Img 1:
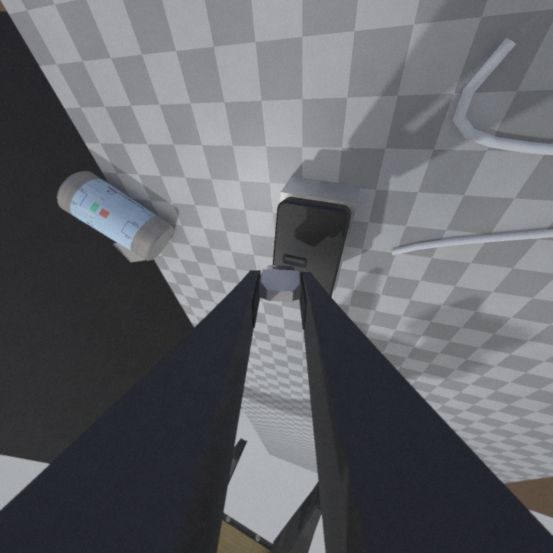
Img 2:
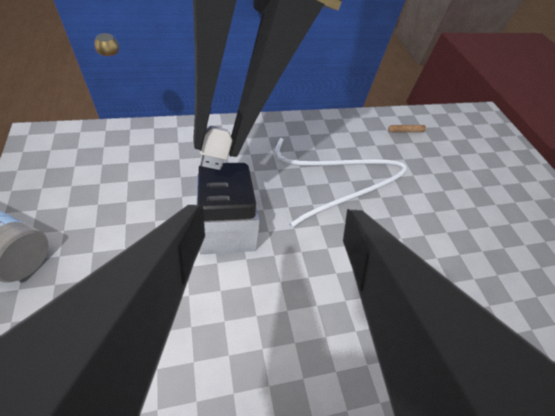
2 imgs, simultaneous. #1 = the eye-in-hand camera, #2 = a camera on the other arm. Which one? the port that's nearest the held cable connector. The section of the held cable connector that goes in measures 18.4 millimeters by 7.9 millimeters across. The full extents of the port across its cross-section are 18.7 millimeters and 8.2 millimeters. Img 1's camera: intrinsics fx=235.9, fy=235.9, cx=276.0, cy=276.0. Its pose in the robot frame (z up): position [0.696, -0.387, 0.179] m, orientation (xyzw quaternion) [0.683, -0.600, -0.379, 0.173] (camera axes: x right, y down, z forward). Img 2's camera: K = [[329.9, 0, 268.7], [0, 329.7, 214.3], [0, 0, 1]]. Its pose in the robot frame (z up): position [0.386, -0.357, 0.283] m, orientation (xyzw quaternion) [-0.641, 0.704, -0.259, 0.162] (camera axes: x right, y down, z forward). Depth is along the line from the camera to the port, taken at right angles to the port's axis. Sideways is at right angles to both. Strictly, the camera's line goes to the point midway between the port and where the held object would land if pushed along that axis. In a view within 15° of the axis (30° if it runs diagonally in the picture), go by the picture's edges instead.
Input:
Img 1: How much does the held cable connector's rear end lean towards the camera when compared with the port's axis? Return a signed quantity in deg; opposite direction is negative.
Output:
+10.3
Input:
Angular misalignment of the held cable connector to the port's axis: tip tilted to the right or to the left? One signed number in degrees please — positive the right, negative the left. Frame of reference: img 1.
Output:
-12.4
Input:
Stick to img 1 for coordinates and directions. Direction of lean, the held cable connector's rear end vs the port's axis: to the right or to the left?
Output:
right
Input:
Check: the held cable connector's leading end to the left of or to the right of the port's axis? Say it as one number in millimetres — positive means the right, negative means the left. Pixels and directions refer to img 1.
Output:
-4.9
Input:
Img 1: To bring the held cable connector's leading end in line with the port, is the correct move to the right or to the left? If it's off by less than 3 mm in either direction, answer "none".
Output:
right
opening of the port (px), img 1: [294, 260]
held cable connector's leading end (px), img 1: [280, 270]
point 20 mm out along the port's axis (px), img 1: [287, 273]
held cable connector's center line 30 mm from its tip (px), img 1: [279, 292]
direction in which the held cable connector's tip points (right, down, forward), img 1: [0.03, -0.43, 0.90]
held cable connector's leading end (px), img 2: [210, 166]
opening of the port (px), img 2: [217, 185]
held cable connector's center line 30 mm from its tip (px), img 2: [218, 133]
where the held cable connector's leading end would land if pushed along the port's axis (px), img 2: [211, 185]
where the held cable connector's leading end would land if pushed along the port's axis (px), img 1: [287, 259]
